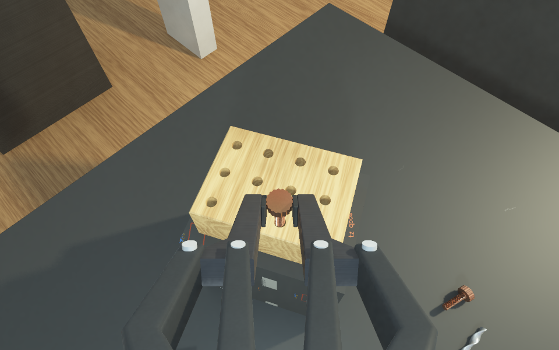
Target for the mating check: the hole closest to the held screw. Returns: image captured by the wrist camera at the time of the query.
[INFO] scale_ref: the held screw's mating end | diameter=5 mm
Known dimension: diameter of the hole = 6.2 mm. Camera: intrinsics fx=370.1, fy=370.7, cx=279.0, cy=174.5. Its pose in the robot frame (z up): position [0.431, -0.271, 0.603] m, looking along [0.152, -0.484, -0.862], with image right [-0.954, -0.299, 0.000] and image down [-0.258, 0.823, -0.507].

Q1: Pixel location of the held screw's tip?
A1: (279, 222)
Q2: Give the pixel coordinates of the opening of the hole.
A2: (280, 222)
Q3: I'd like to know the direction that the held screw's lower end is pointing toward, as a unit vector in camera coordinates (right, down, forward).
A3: [0.00, 0.50, 0.86]
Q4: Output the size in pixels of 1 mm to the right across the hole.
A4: 1.9
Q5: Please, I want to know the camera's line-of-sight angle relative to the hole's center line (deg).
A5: 23.2
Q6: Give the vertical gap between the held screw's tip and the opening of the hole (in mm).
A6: 9.2
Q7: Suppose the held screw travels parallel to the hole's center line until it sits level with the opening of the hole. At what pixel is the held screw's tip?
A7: (279, 229)
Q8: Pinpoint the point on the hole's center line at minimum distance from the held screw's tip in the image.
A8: (280, 214)
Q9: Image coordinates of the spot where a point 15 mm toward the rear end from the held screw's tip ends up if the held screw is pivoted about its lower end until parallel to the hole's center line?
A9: (279, 209)
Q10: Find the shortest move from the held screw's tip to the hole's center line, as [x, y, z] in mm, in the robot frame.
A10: [1.0, -4.1, 0.0]
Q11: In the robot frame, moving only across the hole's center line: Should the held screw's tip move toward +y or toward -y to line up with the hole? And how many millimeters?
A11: 4.1 mm -y
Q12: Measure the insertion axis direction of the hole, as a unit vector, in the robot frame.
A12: [0.00, 0.00, -1.00]
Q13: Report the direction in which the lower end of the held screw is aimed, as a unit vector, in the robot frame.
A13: [0.00, -0.01, -1.00]
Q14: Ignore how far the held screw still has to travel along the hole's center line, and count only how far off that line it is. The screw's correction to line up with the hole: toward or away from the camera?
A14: Away
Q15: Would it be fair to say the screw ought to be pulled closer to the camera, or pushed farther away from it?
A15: pushed
